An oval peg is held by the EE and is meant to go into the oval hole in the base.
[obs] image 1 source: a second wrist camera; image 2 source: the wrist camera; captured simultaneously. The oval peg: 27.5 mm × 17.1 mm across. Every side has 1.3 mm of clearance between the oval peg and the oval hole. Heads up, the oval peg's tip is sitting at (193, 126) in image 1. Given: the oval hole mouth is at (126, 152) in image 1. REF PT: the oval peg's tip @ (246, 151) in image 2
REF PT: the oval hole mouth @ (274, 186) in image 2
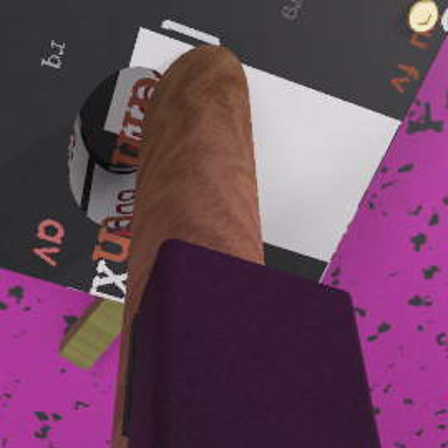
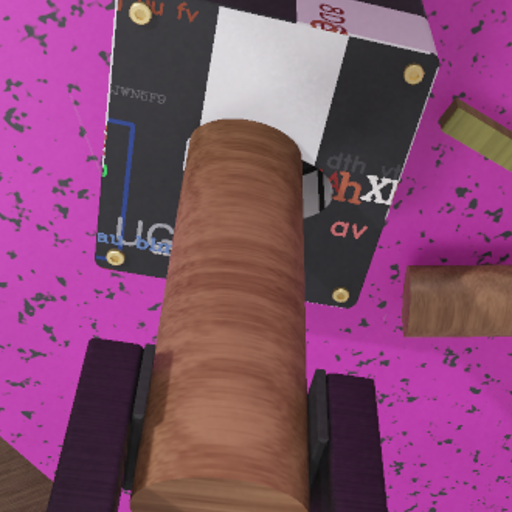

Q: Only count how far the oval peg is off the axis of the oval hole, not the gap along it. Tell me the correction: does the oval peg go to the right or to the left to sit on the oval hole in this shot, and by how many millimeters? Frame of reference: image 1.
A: To the left, 11 millimeters
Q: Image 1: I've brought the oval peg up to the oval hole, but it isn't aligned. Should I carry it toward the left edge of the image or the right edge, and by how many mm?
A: The left edge, 11 mm
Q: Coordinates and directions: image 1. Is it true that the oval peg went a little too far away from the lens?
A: No
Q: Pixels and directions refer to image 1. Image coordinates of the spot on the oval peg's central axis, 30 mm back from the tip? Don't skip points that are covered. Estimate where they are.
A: (192, 217)
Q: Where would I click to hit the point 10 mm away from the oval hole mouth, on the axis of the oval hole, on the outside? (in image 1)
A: (123, 180)
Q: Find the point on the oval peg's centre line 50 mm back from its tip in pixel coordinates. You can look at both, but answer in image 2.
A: (237, 282)
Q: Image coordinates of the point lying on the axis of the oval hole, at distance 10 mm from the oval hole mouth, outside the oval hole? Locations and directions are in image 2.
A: (273, 209)
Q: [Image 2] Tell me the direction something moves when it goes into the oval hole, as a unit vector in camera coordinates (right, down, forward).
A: [-0.04, -0.67, 0.74]
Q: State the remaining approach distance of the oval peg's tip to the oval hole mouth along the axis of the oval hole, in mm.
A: 1 mm
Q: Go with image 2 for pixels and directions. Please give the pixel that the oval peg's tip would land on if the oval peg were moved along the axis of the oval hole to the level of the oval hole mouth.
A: (246, 148)
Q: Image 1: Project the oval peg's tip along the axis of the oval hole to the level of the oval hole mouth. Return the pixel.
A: (193, 122)
